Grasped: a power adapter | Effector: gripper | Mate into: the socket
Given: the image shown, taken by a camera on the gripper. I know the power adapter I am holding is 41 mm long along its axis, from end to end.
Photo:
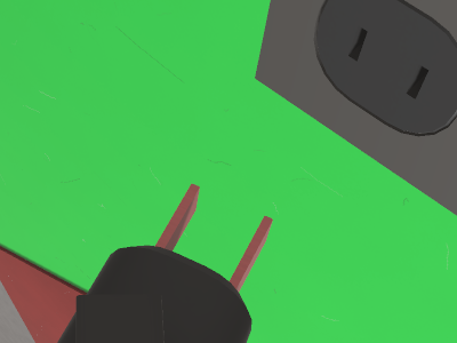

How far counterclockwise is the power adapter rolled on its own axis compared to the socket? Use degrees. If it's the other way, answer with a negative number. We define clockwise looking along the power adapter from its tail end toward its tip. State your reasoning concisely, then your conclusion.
Across its tip, its midline runs from (190, 193) to (270, 229)
Matched to the socket, that would run from (190, 194) to (270, 228)
So it's rolled about 1° clockwise
Answer: -1
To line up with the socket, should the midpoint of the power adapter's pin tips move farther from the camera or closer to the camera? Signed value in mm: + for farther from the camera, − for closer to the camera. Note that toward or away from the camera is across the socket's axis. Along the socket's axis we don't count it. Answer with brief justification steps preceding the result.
Tip at (230, 211), socket at (387, 62)
Gap along the axis ≈ 42.0 mm
Pushed straight in, it lands at (383, 60)
Its miss has a component of 1.3 px farther from the camera
Scale that way ≈ 4.46 px/mm
Offset = 1.3 / 4.46 = 0.3 mm
Answer: -0.3
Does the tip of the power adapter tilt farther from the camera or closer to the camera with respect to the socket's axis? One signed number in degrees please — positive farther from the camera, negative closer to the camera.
5
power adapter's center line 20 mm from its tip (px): (175, 308)
